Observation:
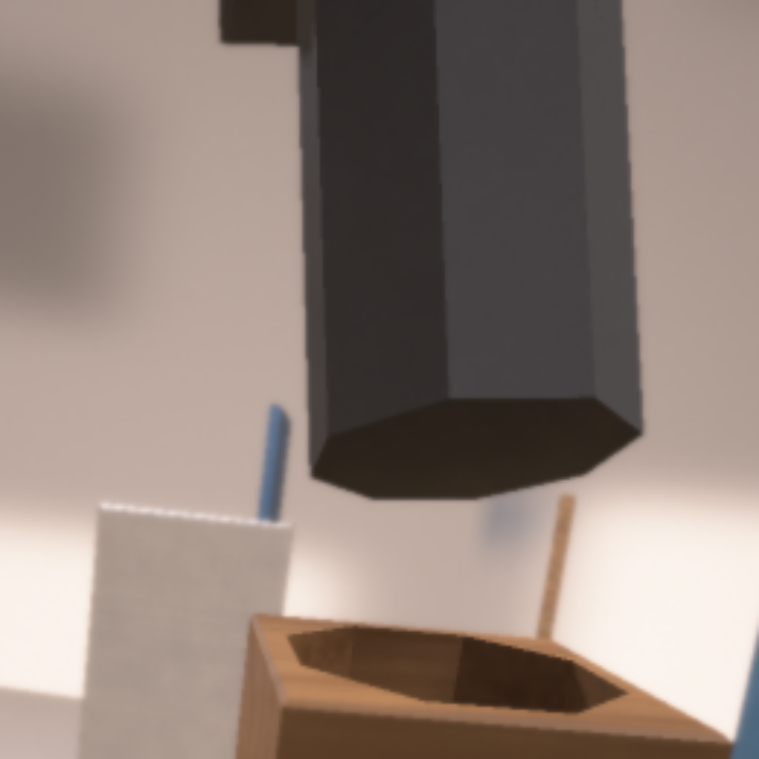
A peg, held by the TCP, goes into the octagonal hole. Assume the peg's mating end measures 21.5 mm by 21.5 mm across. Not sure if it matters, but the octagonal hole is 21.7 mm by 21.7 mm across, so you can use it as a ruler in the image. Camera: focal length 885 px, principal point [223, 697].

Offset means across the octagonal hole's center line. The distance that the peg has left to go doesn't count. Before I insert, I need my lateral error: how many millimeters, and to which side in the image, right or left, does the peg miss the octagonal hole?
1.1 mm, left
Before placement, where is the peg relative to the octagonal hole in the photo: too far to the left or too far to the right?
It's too far to the left.
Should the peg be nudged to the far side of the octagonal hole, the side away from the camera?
No
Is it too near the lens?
No
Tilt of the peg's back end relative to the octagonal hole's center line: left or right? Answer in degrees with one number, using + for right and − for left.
-11
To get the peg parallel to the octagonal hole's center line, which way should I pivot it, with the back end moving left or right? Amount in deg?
right, 11 degrees
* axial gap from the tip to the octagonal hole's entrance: 13.8 mm
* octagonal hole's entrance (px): [447, 662]
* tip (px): [466, 457]
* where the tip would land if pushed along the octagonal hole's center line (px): [435, 644]
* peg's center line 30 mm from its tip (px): [451, 59]
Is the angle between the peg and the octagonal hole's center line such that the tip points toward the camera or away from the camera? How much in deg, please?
toward, 17 degrees
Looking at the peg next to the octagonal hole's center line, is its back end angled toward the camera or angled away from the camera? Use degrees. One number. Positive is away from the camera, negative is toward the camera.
+17
